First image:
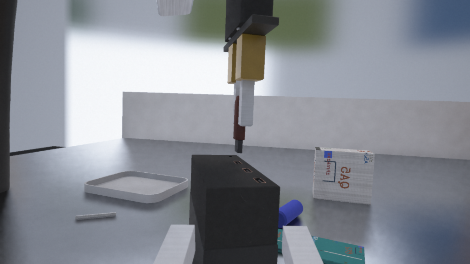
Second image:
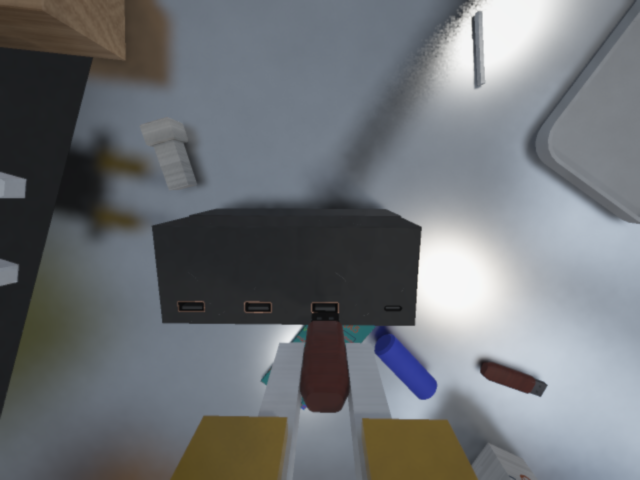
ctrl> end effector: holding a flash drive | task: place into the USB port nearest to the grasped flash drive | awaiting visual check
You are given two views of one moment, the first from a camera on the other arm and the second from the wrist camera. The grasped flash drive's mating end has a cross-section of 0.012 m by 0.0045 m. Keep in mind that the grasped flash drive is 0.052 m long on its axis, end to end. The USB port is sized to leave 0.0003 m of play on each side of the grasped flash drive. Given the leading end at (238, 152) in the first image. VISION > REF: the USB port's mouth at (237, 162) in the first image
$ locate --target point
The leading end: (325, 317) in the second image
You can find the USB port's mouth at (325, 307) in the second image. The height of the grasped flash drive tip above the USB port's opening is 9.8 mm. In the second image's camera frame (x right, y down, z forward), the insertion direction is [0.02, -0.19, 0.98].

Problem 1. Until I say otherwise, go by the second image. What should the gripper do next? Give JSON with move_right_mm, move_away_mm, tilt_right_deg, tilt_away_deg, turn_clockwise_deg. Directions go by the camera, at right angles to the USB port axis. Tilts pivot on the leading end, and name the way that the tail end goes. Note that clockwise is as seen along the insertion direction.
{"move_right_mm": 0.0, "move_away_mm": -0.2, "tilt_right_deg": 0, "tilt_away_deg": 0, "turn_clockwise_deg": 0}
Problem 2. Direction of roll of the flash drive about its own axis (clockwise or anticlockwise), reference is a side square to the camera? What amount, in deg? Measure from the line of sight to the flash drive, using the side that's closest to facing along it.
0°
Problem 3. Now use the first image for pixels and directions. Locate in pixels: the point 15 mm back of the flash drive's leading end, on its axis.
(239, 136)
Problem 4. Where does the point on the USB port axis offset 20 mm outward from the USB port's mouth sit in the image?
(238, 141)
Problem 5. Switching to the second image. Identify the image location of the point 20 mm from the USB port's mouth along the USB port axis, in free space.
(325, 328)
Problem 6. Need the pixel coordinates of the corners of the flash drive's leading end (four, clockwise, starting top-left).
(311, 312), (338, 312), (338, 322), (311, 321)
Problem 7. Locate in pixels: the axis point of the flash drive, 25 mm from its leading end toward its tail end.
(325, 348)
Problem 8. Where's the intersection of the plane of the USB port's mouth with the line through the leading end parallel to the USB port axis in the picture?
(325, 308)
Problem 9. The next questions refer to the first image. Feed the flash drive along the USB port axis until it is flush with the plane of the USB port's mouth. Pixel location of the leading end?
(237, 162)
